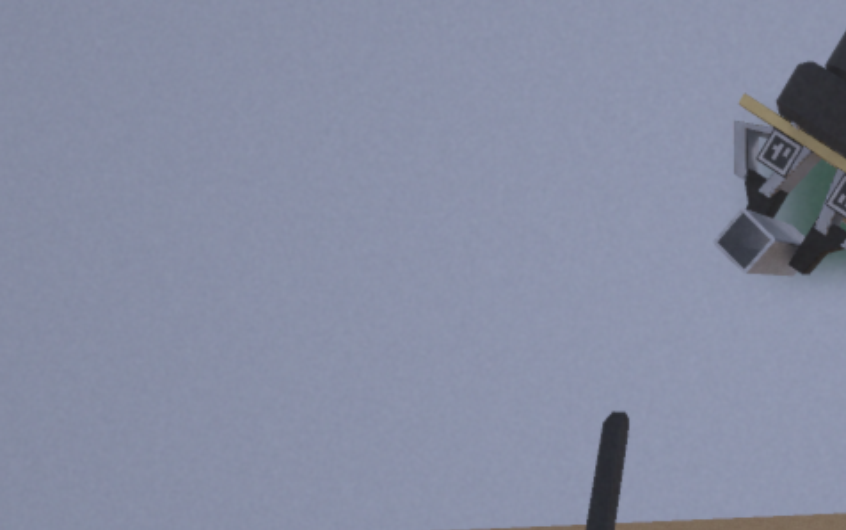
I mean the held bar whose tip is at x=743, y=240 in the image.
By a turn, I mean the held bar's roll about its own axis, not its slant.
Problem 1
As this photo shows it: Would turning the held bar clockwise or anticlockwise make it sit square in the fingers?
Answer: anticlockwise
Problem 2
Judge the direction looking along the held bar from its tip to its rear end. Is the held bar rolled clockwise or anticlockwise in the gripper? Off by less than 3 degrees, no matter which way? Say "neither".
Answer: clockwise
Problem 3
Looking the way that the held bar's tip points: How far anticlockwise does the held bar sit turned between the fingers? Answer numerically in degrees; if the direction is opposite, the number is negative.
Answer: 10
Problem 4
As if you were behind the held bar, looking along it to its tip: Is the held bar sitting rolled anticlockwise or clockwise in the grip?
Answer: anticlockwise
